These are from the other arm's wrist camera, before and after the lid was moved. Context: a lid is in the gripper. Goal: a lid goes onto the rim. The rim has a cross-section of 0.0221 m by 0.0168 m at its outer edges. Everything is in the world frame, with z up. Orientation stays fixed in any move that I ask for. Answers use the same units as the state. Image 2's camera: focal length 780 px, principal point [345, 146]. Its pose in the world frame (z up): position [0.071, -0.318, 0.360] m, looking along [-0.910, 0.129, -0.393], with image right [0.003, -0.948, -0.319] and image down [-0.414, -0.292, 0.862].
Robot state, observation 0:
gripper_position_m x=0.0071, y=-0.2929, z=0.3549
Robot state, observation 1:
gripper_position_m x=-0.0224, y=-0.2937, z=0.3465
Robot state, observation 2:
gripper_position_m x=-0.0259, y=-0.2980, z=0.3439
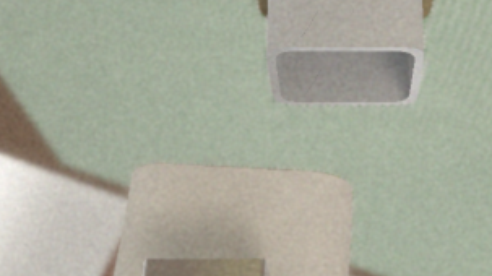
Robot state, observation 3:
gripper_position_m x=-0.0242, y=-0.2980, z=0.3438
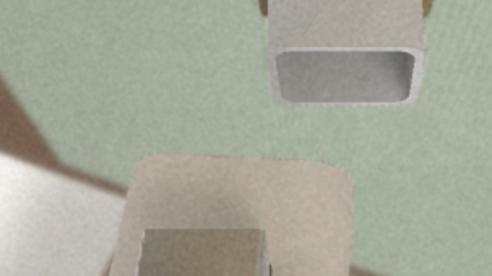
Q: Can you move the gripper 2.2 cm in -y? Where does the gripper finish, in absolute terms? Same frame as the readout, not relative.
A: x=-0.0242, y=-0.3200, z=0.3438
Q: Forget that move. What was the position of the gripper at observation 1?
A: x=-0.0224, y=-0.2937, z=0.3465
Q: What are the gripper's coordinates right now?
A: x=-0.0242, y=-0.2980, z=0.3438
